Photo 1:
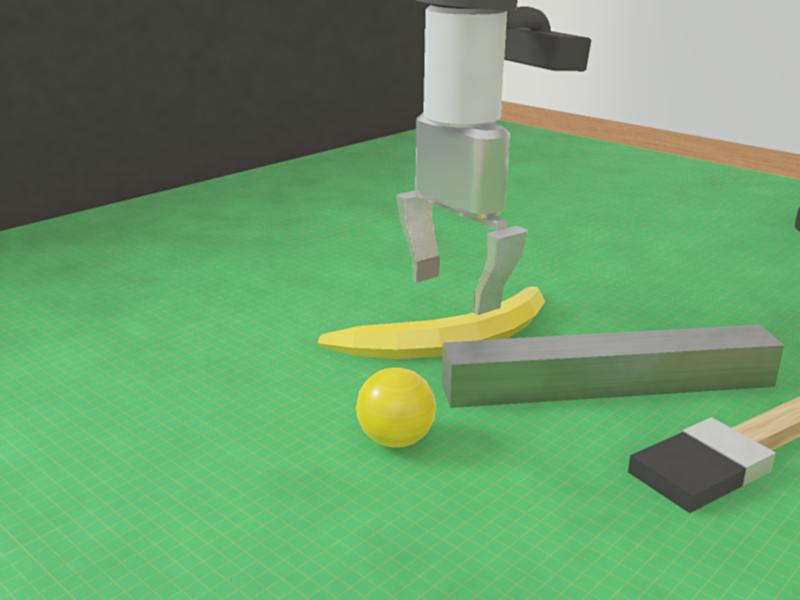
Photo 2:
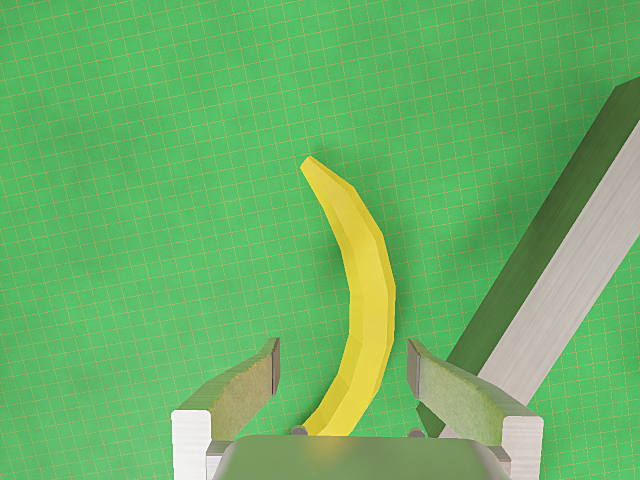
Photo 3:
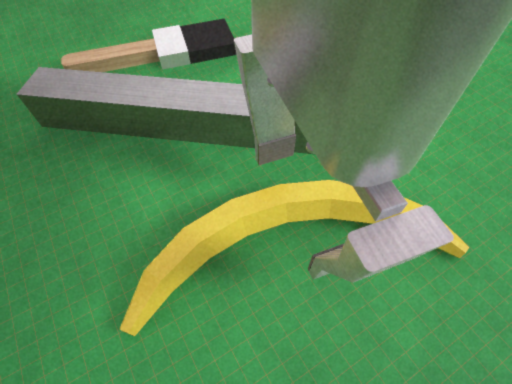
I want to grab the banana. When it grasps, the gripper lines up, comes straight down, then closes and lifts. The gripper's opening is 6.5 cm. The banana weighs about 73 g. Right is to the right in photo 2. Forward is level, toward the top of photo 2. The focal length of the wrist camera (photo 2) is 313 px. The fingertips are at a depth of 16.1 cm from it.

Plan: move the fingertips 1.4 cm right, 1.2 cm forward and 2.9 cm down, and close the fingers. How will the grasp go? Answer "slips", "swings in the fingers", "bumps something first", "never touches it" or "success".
success

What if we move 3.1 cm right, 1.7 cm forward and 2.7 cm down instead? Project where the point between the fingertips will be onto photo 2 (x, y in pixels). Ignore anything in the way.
[393, 310]
